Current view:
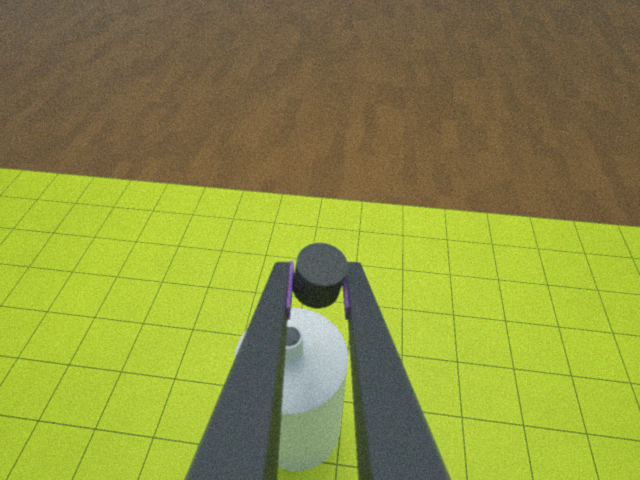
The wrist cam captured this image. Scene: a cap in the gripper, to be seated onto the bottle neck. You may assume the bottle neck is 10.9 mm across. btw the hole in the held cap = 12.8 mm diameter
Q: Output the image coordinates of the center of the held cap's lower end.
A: (316, 288)

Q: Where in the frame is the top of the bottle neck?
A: (289, 336)

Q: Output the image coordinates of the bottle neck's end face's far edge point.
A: (288, 324)

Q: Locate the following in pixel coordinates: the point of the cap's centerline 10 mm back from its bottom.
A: (320, 271)

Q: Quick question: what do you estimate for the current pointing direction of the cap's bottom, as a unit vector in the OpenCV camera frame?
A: [-0.14, 0.63, 0.77]

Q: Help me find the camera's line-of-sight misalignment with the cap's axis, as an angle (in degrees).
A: 33.0°

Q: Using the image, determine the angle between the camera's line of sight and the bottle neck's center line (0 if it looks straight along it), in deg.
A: 29.4°

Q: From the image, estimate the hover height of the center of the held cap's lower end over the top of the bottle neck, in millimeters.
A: 34.5 mm

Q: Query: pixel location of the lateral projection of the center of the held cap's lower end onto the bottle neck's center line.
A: (284, 285)

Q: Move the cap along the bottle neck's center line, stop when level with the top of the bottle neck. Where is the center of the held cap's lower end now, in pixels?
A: (316, 338)

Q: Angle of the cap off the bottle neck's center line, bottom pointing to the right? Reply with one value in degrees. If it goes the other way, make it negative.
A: -7.8

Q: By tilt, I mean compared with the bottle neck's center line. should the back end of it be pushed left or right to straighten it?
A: left

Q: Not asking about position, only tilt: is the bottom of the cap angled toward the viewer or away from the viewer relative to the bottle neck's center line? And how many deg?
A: away, 3.5°

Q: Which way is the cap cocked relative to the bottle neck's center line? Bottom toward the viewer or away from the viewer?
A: away

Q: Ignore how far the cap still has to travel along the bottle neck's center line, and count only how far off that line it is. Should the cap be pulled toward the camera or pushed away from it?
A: pushed

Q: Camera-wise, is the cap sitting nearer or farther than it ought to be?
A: nearer

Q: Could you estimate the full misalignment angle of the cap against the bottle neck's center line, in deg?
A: 8.6°
